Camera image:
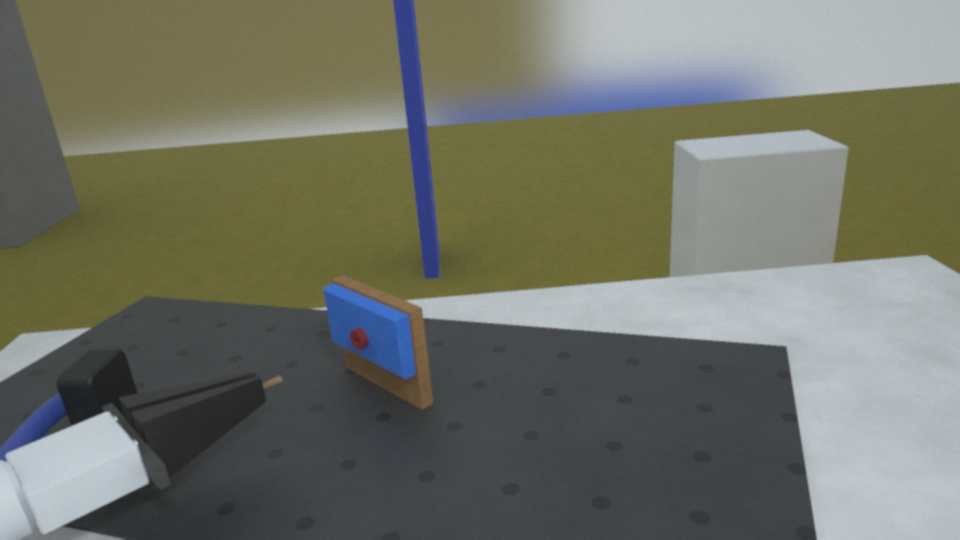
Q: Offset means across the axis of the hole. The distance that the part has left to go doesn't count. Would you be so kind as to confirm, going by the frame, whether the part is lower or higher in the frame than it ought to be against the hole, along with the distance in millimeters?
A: Lower, 1.9 mm
